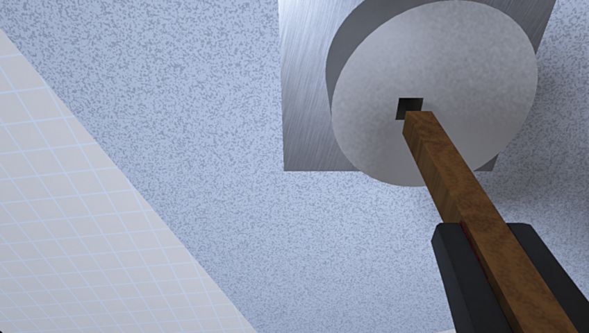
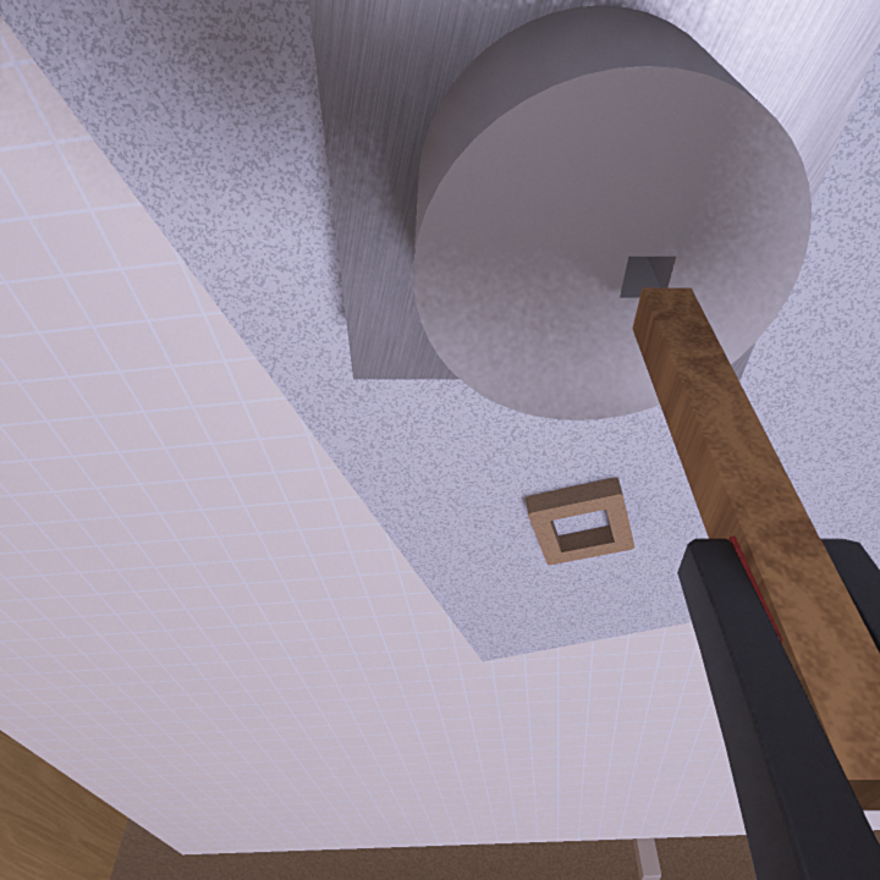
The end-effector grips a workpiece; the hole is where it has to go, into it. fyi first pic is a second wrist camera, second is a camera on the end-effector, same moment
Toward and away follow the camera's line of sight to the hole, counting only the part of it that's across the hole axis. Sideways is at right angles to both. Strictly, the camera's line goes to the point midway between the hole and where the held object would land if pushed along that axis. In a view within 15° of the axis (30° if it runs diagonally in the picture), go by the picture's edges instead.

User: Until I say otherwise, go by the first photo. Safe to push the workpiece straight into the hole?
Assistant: Yes. It's lined up and straight, so guide it straight in.
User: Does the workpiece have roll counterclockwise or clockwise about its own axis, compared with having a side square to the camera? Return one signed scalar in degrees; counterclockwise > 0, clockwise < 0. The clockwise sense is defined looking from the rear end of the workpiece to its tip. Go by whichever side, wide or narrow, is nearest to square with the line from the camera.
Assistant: -34.1
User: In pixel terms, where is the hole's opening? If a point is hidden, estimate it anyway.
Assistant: (409, 109)
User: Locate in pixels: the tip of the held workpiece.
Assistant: (416, 122)
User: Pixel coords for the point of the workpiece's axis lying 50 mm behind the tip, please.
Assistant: (465, 210)
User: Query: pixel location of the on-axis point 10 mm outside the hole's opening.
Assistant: (415, 120)
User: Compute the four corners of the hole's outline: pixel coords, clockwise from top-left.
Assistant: (399, 97), (423, 97), (419, 119), (395, 119)
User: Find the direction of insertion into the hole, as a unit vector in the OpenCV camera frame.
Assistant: [0.00, -0.57, 0.82]
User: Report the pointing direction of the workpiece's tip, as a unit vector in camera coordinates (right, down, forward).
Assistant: [0.00, -0.57, 0.82]
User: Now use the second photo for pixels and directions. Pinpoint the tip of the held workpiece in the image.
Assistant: (661, 308)
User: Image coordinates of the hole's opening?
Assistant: (647, 277)
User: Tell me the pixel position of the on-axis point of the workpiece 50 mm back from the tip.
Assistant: (745, 502)
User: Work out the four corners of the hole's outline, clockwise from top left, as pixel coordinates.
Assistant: (629, 256), (676, 256), (665, 297), (620, 297)
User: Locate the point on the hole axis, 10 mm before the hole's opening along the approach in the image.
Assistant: (658, 304)
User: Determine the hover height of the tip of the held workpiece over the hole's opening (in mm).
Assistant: 11.5 mm
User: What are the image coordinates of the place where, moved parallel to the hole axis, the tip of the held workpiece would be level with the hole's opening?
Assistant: (647, 278)
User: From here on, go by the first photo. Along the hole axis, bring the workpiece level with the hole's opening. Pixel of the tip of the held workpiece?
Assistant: (409, 109)
